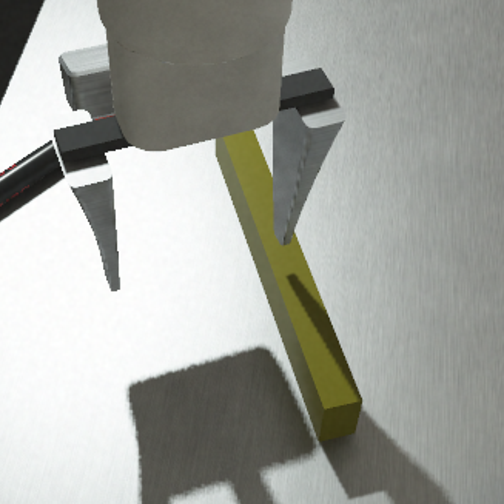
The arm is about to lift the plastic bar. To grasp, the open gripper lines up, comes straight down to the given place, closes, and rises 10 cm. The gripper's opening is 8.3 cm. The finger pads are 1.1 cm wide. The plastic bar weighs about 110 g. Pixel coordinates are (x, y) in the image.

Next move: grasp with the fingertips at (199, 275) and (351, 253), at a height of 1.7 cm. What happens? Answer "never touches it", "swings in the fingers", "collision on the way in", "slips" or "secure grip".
secure grip
